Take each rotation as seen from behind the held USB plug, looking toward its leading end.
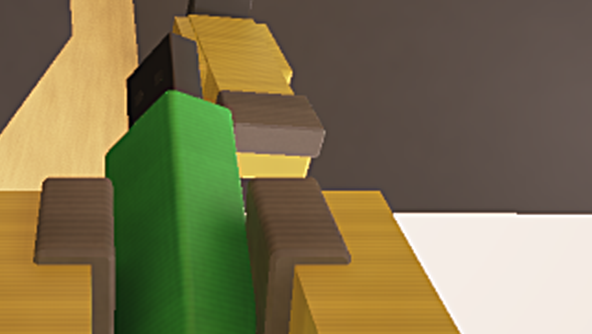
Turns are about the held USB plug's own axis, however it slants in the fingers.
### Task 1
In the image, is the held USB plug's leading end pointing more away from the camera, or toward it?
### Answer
Away
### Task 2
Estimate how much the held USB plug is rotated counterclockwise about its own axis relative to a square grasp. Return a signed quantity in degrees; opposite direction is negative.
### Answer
-29
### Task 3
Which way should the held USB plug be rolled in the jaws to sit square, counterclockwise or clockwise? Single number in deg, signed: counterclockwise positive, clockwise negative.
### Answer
29
